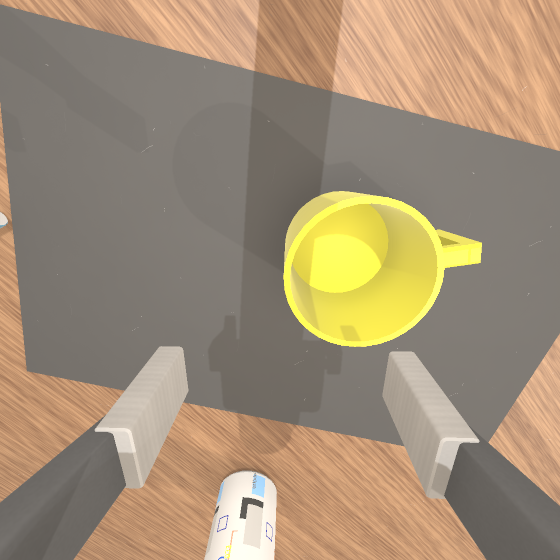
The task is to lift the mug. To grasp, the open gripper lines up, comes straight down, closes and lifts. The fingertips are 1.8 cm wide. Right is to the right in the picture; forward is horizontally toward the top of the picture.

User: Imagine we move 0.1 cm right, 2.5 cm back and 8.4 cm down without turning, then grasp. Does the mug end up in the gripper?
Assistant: No.
